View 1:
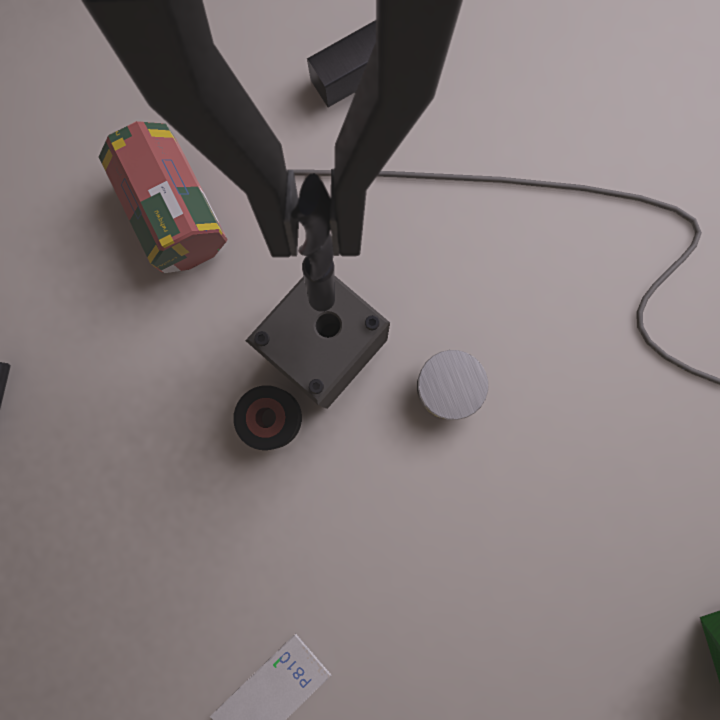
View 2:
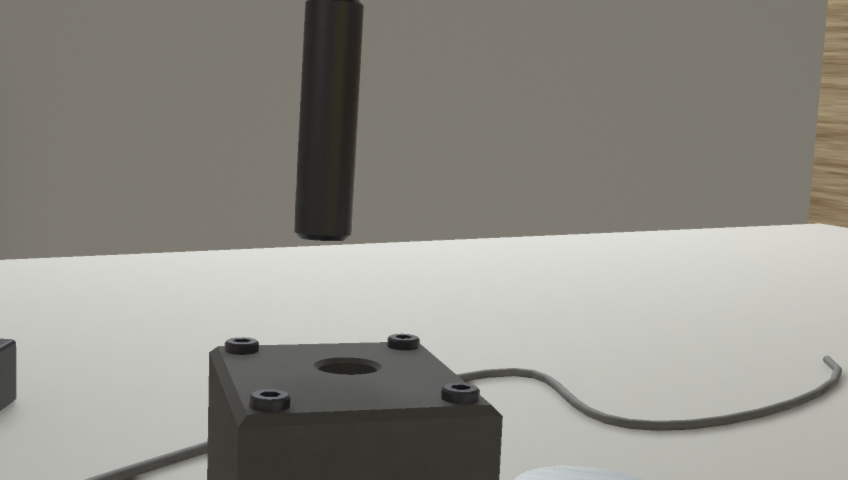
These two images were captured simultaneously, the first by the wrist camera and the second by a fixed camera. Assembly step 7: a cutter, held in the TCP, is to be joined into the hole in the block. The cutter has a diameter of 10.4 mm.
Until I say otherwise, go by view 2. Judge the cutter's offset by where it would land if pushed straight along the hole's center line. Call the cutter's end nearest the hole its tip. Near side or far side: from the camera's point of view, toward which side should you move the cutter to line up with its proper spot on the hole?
Near side
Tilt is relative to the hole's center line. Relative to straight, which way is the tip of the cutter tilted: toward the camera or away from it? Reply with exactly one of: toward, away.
toward
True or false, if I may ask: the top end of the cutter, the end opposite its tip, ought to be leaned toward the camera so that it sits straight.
True
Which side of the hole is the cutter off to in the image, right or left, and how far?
Left, 5.3 mm
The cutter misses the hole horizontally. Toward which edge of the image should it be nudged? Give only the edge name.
right
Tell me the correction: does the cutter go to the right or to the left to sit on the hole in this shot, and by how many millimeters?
To the right, 5.3 millimeters
